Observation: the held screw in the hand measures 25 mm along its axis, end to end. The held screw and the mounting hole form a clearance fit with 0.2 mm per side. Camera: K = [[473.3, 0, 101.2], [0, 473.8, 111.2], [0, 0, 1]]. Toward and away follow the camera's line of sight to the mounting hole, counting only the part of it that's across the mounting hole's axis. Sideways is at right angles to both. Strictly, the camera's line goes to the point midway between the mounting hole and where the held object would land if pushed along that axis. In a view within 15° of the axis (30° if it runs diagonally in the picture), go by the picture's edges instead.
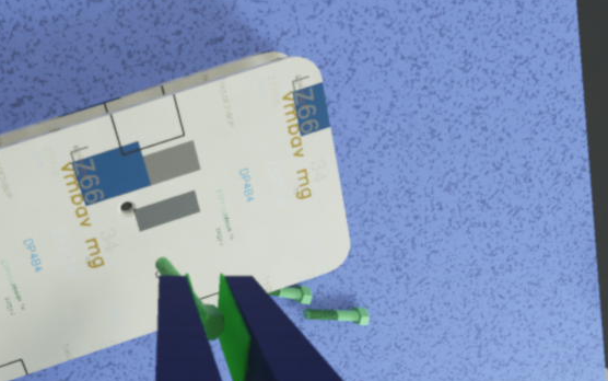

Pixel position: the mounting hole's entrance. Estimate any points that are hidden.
[127, 208]
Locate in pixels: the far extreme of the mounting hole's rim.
[129, 214]
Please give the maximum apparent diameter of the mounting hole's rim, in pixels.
14 px
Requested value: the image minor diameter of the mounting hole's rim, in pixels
12 px
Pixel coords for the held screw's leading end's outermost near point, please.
[159, 257]
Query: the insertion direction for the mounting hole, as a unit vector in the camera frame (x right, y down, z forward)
[-0.12, -0.23, 0.97]
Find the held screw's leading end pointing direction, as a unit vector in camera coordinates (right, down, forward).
[-0.29, -0.23, 0.93]
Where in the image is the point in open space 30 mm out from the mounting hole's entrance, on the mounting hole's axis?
[147, 259]
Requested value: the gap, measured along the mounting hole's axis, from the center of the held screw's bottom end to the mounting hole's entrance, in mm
31 mm
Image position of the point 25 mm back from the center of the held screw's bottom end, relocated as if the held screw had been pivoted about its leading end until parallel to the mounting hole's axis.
[191, 329]
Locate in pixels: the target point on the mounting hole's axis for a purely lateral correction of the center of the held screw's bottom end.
[147, 261]
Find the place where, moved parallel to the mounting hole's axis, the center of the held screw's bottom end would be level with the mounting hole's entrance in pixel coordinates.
[138, 210]
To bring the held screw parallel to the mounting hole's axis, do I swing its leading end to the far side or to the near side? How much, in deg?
Far side, 4 degrees
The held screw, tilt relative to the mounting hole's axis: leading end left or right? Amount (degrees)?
Left, 9 degrees
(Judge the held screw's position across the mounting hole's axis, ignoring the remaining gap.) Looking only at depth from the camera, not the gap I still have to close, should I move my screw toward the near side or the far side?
Toward the near side.
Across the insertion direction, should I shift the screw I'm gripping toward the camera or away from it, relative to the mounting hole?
I should shift it toward the camera.
